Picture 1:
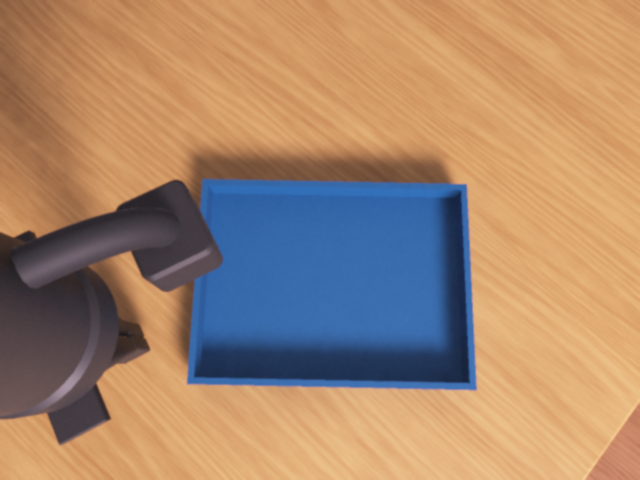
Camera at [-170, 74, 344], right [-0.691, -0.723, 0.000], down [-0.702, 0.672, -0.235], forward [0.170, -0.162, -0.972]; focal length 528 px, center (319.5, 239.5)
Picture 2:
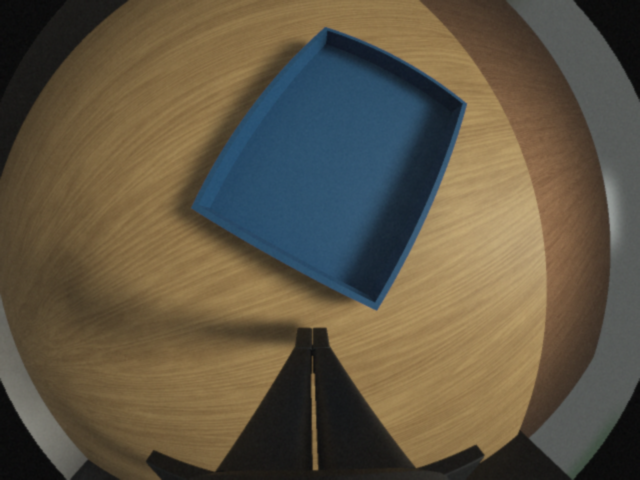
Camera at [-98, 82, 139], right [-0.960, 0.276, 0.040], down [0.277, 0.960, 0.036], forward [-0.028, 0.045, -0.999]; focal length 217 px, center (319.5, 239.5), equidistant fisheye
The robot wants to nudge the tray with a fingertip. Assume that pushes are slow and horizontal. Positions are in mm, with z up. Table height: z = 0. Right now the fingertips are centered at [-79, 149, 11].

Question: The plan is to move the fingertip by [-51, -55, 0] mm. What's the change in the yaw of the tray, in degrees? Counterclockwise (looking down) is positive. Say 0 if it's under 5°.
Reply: 12

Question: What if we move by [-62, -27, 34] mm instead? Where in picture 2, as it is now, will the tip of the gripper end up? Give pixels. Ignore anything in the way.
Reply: [420, 286]

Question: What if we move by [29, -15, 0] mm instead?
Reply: [262, 329]

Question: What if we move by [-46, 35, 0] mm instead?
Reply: [388, 359]
